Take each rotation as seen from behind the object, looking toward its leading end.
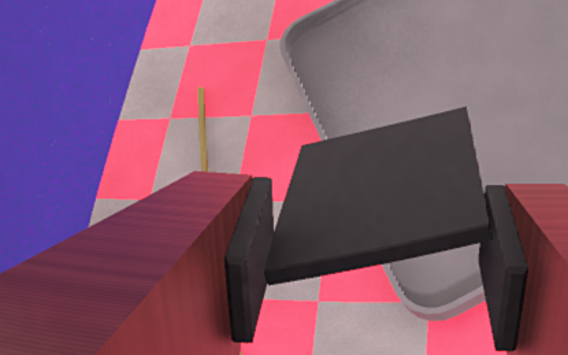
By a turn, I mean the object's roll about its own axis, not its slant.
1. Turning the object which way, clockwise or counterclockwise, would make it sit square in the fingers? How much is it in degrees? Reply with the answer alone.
17.0° clockwise
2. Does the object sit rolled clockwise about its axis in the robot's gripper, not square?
No
